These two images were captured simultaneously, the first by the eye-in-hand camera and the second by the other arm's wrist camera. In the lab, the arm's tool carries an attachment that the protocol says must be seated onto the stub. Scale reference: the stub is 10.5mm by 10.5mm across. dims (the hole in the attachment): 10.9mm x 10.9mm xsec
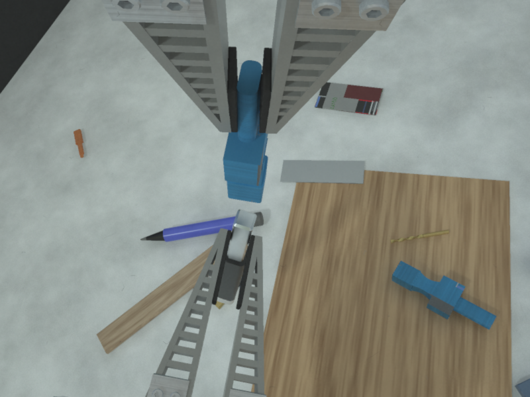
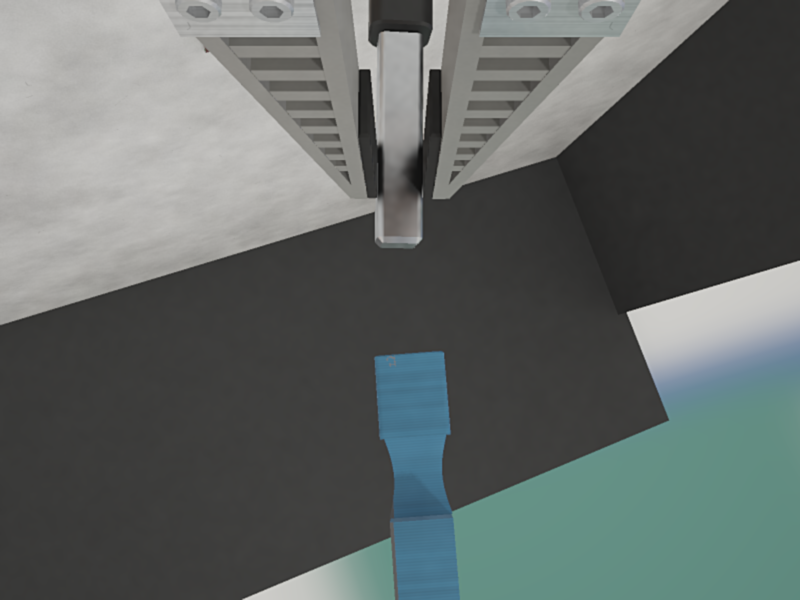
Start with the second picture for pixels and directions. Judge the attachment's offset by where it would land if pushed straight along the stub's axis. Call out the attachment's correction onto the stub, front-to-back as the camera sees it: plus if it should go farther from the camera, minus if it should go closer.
-5.0 mm
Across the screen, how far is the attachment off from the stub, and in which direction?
2.8 mm to the right
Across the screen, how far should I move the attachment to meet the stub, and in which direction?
2.8 mm to the left
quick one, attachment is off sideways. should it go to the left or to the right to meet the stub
to the left
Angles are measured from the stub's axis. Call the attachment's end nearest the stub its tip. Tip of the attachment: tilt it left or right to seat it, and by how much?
Right by 5°
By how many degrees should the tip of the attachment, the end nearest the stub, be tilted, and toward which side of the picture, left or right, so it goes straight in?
5° to the right
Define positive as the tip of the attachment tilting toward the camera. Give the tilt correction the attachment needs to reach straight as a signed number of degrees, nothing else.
7
